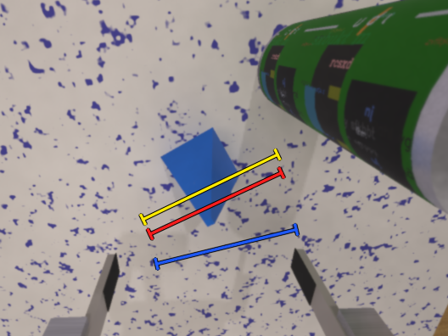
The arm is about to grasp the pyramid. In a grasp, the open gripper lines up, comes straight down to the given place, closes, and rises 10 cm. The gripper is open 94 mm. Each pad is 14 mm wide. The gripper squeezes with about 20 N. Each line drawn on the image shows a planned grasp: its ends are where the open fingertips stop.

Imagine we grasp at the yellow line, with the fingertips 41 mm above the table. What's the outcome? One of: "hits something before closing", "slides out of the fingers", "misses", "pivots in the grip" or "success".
success
